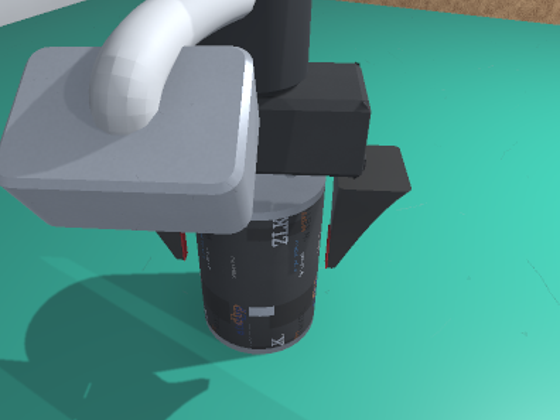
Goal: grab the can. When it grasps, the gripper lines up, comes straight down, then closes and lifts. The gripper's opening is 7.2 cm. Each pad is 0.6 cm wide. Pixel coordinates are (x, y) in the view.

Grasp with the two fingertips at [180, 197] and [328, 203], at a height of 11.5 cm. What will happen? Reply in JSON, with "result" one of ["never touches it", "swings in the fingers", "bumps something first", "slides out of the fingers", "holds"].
{"result": "never touches it"}
